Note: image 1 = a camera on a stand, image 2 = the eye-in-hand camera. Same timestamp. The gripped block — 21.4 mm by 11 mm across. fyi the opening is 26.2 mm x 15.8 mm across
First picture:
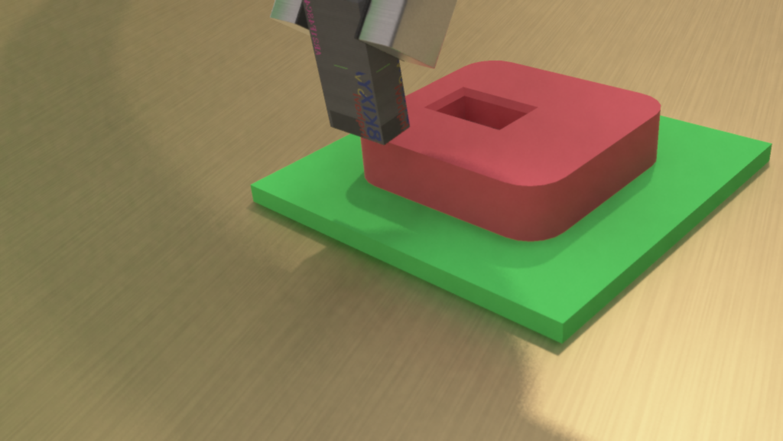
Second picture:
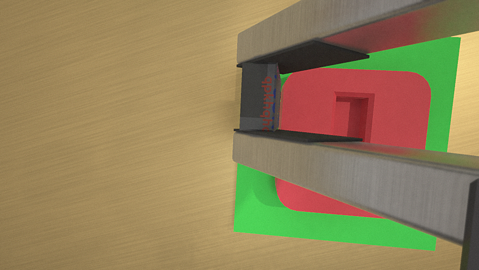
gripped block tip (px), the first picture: (370, 128)
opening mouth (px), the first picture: (480, 107)
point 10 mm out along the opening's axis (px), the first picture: (479, 77)
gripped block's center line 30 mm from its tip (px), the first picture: (351, 31)
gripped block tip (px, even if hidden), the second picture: (268, 104)
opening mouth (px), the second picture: (351, 123)
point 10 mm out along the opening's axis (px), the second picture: (359, 123)
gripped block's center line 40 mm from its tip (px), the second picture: (258, 97)
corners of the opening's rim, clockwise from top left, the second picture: (337, 95), (370, 97), (365, 150), (333, 147)
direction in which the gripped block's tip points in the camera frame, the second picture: [0.19, -0.07, 0.98]
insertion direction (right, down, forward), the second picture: [0.08, -0.07, 0.99]
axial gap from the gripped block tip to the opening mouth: 7.6 mm
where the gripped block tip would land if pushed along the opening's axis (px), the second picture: (268, 105)
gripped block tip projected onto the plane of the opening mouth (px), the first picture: (372, 152)
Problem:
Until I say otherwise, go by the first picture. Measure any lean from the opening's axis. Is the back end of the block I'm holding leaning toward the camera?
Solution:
Yes.
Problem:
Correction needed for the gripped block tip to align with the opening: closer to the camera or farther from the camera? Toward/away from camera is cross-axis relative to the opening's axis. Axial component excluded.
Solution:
farther
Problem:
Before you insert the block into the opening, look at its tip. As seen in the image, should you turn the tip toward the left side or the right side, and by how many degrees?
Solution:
The left side, 4 degrees
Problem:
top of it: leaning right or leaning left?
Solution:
left
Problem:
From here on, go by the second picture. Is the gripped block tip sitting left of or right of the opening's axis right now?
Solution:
left
